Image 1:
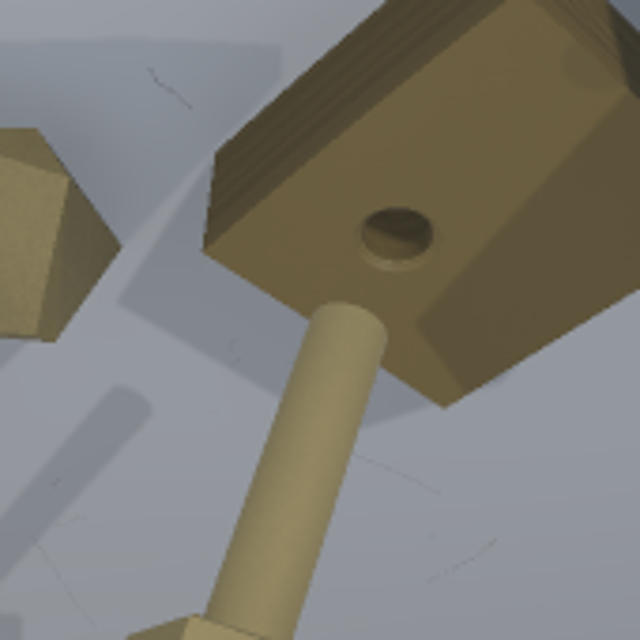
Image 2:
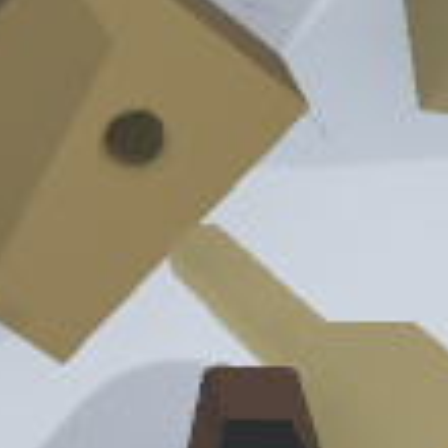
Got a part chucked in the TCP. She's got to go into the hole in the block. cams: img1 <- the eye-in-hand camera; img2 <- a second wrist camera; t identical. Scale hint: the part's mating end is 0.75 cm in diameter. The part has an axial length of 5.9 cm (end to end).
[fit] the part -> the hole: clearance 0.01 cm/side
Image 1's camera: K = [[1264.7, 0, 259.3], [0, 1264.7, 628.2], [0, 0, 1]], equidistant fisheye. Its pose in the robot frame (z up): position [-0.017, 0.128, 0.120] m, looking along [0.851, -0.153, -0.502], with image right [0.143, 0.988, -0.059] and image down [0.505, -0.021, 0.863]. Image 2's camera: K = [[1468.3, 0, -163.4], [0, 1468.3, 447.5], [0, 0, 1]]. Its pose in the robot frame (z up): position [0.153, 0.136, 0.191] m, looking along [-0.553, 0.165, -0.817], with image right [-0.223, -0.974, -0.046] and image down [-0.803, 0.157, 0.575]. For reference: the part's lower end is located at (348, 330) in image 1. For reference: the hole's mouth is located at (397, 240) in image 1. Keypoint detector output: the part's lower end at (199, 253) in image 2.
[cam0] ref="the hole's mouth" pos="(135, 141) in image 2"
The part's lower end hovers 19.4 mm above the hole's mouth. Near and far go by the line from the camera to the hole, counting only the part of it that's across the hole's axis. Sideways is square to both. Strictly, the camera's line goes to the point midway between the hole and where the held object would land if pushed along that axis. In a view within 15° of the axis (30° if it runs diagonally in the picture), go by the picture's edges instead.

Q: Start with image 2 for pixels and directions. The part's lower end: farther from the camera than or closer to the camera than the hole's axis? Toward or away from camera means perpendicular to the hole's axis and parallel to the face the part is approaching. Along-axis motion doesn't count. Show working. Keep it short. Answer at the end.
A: Image 2: tip at (199, 253), hole at (135, 141)
Image 1: tip at (348, 330), hole at (397, 240)
Let g be the gap along the axis, d the offset away from image 2's camera, and s the offset to the right in image 2
s ≈ 3.2 mm
In image 2 it looks 14.5 mm out along the axis: 0.42 g + 0.91 d - 0.02 s = 14.5
In image 1 it looks 8.4 mm out along the axis: 0.67 g - 0.72 d + 0.16 s = 8.4
Solving: g = 19.4 mm, d = 7.1 mm
=> farther
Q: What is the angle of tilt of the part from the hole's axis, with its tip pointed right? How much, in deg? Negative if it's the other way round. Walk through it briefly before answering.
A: Tip at (199, 253)
30 mm back along its center line: (319, 367)
If it were straight, that would be at (247, 395)
The difference has a component of 77.4 px right
At about 10.62 px/mm, that's 77.4 / 10.62 = 7.3 mm
Its back end leans asin(7.3 / 30) = 14° that way, so its tip points left
=> -14
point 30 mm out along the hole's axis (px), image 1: (400, 459)
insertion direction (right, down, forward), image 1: [0.06, -0.86, 0.50]
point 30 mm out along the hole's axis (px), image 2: (168, 254)
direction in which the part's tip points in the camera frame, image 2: [-0.18, -0.48, 0.86]
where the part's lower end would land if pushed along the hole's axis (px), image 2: (175, 182)
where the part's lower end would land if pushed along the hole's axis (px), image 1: (351, 196)
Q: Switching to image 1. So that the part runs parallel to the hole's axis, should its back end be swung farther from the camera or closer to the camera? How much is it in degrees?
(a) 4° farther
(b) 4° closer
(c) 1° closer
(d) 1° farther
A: b
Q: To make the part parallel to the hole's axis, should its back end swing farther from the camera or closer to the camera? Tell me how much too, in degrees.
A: 4° closer
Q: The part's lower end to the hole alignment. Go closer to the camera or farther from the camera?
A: farther
